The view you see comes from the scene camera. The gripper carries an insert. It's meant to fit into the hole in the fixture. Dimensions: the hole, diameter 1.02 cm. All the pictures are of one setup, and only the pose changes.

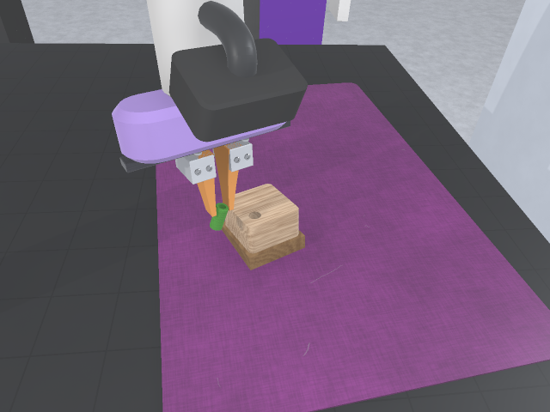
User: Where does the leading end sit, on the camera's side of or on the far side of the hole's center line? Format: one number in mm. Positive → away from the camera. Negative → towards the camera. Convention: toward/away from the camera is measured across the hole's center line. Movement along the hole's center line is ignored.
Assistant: -12.5
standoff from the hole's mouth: 1.8 mm

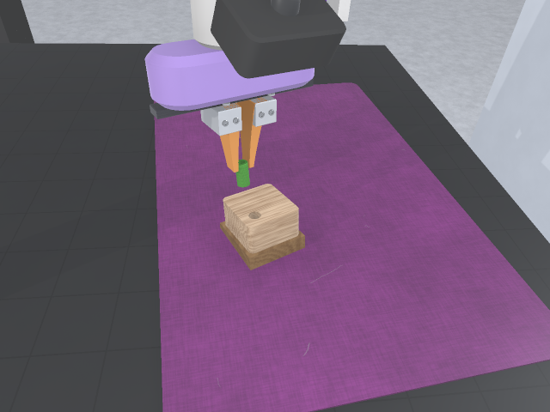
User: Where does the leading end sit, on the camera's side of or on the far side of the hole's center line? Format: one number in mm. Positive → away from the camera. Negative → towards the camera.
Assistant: 7.8
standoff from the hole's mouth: 24.9 mm

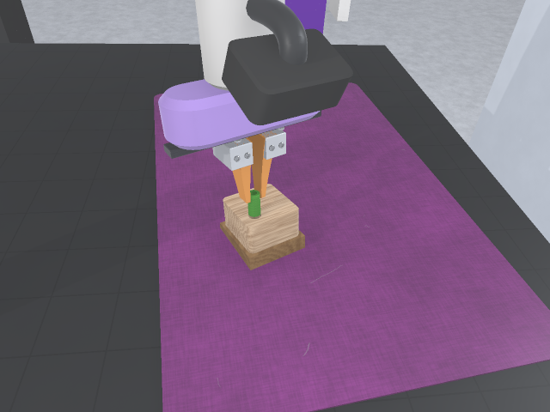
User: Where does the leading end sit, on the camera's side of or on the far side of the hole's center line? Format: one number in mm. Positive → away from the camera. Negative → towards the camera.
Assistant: 0.0
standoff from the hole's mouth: 1.9 mm
